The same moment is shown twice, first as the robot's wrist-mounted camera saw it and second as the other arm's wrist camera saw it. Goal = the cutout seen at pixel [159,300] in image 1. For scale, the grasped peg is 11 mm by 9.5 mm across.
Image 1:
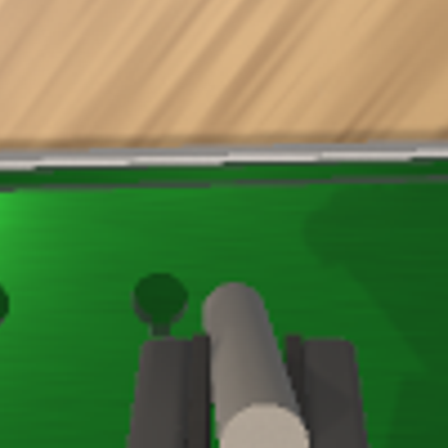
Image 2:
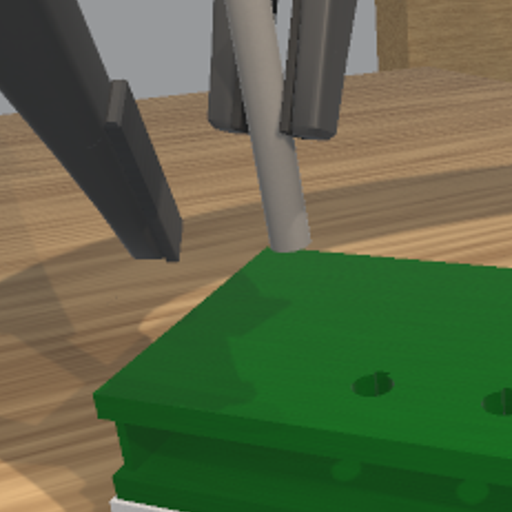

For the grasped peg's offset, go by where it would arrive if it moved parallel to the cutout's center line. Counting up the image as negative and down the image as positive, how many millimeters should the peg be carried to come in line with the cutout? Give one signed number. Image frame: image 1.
+8.5 mm
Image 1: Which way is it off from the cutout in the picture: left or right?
Right
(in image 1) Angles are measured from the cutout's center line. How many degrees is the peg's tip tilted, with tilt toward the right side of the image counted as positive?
-2.3°
